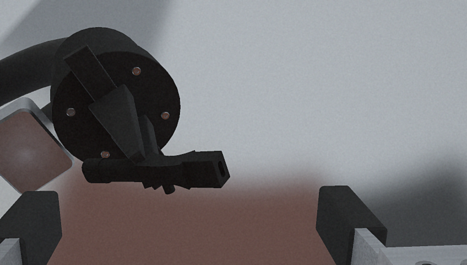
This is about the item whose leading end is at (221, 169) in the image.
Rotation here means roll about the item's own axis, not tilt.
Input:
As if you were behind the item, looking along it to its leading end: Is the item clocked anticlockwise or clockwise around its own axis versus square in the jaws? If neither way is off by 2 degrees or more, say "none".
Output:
anticlockwise

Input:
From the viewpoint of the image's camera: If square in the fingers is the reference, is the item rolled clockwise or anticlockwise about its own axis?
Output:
clockwise

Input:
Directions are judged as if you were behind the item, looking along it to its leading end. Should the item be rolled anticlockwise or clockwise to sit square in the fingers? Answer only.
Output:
clockwise

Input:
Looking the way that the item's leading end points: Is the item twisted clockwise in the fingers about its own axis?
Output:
no
